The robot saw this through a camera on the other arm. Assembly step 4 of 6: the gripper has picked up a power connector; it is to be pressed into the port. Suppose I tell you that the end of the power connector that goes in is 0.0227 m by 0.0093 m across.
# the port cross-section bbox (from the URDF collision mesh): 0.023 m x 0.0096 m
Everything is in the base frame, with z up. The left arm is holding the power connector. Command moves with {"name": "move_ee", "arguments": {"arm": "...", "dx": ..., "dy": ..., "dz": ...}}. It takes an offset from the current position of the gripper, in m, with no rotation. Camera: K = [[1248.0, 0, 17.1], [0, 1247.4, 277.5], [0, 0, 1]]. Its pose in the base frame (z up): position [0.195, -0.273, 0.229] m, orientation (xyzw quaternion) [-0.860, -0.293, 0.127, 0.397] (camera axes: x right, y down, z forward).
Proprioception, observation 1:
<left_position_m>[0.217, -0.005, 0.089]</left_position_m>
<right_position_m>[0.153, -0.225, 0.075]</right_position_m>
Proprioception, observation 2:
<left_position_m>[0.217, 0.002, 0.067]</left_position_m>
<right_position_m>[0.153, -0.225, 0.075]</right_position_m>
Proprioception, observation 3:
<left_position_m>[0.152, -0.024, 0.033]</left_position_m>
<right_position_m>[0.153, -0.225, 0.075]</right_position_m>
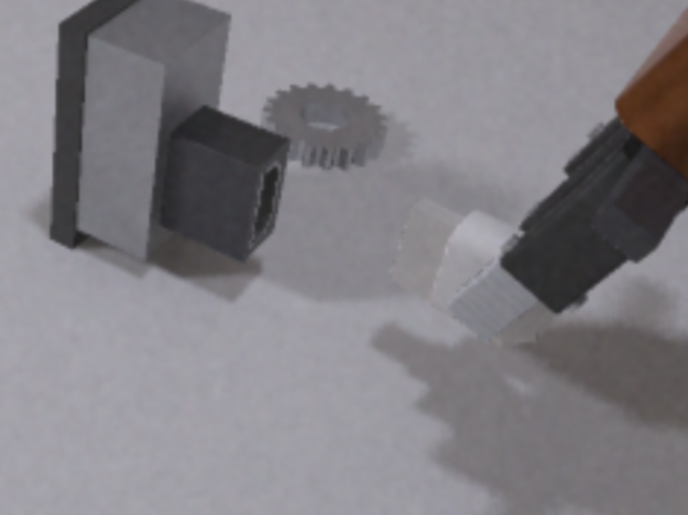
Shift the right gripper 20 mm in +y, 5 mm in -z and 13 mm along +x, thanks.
{"name": "move_ee", "arguments": {"arm": "right", "dx": 0.013, "dy": 0.020, "dz": -0.005}}
